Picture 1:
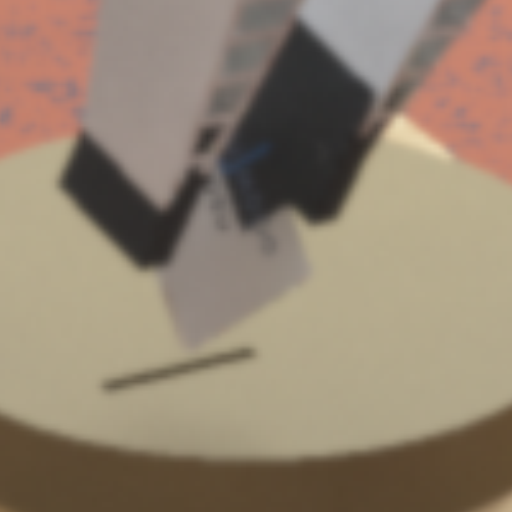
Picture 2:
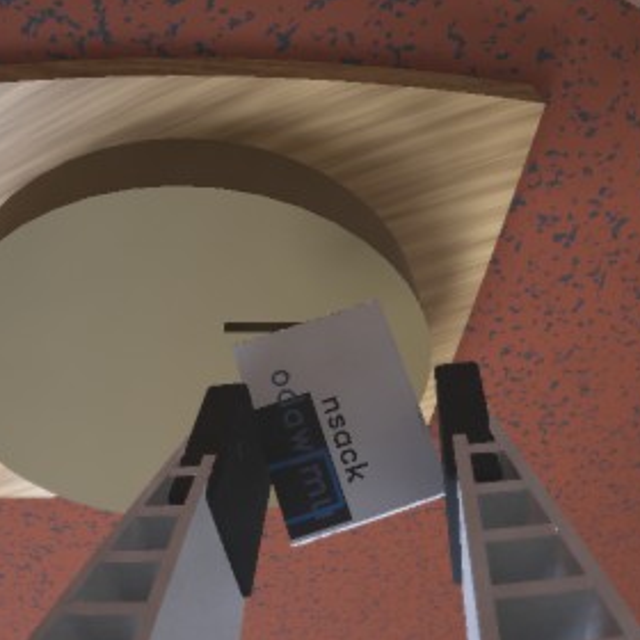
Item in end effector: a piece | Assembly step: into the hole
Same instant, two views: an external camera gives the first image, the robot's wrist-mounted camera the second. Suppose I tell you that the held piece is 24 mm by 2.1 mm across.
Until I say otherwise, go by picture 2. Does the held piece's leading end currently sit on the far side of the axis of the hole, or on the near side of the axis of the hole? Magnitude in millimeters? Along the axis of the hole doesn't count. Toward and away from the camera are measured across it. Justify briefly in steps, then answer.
Picture 2: leading end at [305, 324], hole at [288, 327]
Picture 1: leading end at [249, 313], hole at [179, 369]
Let g be the gap along the axis, d the offset away from picture 2's camera, and s the offset to the right in picture 2
s ≈ 3.1 mm
In picture 2 it looks -0.2 mm out along the axis: 0.72 g + 0.69 d - 0.01 s = -0.2
In picture 1 it looks 9.5 mm across the axis (right is positive): -0.61 d - 0.79 s = 9.5
Solving: g = 18.5 mm, d = -19.6 mm
Final answer: 19.6 mm to the near side

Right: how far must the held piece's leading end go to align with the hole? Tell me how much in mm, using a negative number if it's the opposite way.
-3.1

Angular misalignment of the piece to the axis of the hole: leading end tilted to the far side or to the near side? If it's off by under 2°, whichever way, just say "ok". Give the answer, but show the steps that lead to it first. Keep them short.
If it were straight, the piece would be seen about 46° from end-on
It's seen about 66° from end-on
Its tail end leans 66 - 46 = 20° to the far side, so its leading end points to the near side
Final answer: Near side

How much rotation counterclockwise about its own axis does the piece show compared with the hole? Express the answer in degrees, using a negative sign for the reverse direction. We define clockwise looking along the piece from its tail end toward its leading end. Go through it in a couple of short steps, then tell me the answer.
Across its leading end, its midline runs from [232, 347] to [378, 301]
Matched to the hole, that would run from [231, 339] to [376, 310]
So it's rolled about 15° counterclockwise
Final answer: 15

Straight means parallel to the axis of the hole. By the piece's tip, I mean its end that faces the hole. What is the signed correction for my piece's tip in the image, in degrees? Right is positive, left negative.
10°

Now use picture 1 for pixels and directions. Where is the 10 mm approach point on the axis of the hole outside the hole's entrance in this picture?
[181, 308]

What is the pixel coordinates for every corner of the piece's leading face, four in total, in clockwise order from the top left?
[182, 352], [304, 275], [314, 276], [192, 353]

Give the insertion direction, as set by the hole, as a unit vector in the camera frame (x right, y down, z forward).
[-0.05, 0.91, 0.40]

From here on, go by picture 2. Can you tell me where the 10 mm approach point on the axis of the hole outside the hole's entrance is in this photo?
[292, 365]

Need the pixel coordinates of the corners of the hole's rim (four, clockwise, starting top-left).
[224, 322], [351, 321], [349, 331], [224, 333]

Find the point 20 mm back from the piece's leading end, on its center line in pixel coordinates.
[345, 442]

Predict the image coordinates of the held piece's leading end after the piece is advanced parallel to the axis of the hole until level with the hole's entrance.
[295, 248]

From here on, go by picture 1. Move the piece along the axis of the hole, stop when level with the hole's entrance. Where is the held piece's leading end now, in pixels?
[245, 430]
